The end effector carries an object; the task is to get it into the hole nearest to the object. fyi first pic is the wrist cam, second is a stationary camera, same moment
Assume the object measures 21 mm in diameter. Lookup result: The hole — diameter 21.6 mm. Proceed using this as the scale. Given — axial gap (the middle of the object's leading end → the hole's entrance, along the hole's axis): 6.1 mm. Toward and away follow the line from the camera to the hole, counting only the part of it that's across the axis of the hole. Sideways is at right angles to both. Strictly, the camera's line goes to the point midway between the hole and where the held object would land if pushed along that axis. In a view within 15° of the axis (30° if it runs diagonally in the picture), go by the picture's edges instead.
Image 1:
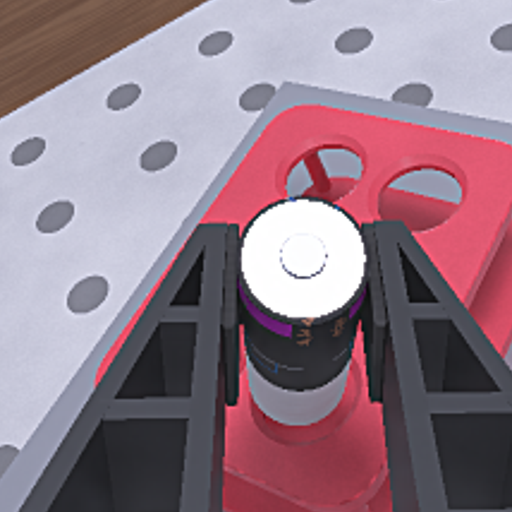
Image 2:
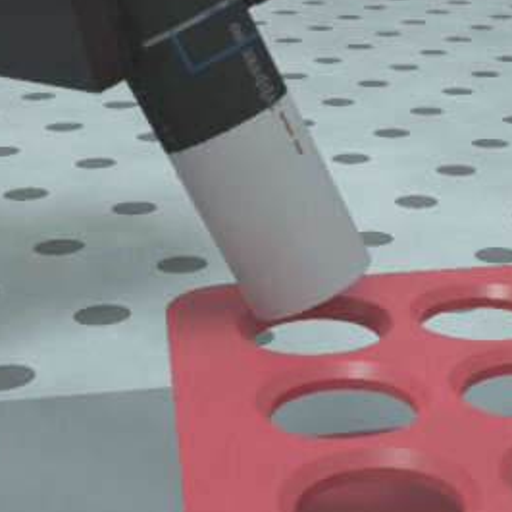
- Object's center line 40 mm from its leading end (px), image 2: (191, 54)
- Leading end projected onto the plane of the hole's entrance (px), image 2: (315, 323)
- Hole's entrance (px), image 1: (305, 390)
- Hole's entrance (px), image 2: (315, 322)
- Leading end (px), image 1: (297, 375)
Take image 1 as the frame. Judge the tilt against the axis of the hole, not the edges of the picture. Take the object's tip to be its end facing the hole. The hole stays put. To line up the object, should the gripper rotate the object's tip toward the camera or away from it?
Rotate the tip 24° toward the camera.
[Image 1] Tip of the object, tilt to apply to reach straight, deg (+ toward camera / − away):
24°
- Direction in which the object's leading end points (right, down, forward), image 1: [-0.01, 0.51, 0.86]
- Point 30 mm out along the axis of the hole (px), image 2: (309, 140)
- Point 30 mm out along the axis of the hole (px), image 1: (260, 312)
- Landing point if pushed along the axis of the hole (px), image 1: (305, 389)
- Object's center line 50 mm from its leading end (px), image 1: (301, 299)
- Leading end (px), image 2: (314, 287)
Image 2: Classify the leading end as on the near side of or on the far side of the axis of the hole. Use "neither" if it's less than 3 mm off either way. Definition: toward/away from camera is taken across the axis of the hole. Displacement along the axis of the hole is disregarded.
neither
